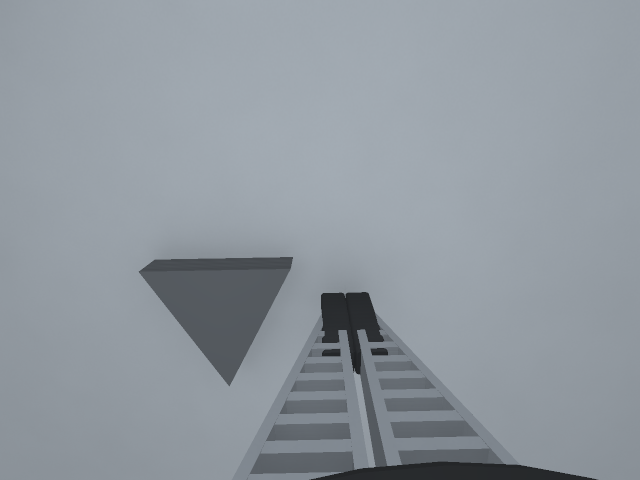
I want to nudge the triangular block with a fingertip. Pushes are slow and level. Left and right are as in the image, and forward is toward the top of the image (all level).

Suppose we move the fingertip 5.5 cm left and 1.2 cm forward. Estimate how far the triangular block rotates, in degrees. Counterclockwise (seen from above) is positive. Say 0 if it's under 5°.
58
